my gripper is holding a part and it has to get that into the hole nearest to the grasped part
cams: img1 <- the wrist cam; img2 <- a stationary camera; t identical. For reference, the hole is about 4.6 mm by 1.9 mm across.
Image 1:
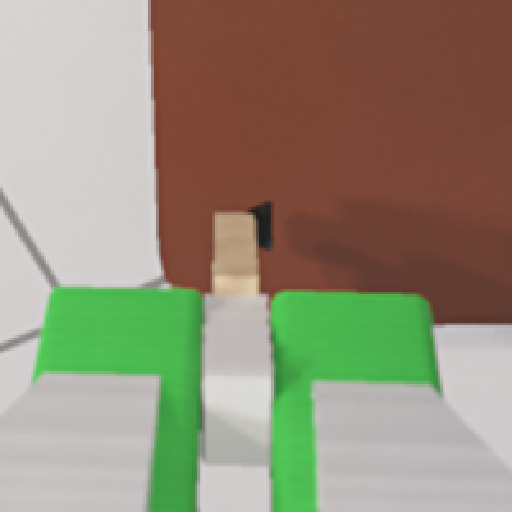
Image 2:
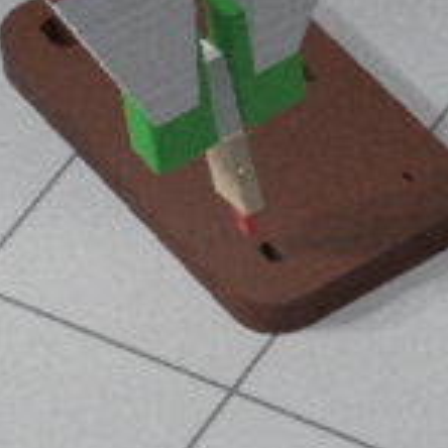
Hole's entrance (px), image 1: [260, 226]
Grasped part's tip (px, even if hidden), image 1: [232, 244]
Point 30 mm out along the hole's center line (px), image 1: [277, 482]
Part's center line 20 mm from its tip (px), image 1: [235, 349]
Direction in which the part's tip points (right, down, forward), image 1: [0.02, -0.17, 0.99]
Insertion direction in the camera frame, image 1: [0.01, -0.39, 0.92]
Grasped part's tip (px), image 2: [248, 230]
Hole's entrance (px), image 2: [270, 252]
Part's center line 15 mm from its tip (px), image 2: [225, 144]
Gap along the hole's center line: 0.0049 m
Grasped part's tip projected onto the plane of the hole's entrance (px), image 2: [251, 254]
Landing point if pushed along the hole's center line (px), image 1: [231, 211]
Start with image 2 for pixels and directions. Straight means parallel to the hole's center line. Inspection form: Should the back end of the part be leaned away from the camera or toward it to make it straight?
The back end should be leaned 11.3° toward the camera.
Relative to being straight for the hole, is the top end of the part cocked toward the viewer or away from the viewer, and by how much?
Away from the viewer, 11.3°
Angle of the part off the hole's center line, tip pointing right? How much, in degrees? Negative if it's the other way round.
+6.8
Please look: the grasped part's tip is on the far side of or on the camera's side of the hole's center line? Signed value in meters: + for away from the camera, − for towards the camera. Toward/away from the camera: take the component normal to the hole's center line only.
+0.0001
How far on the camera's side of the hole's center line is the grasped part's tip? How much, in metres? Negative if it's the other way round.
-0.0001
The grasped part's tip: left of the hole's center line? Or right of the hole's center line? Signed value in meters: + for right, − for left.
-0.0027
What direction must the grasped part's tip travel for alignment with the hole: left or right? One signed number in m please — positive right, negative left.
+0.0027
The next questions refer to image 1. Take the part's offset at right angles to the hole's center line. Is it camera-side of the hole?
Yes.
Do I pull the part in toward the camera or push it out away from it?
Push it out away from the camera, 1.5 mm.
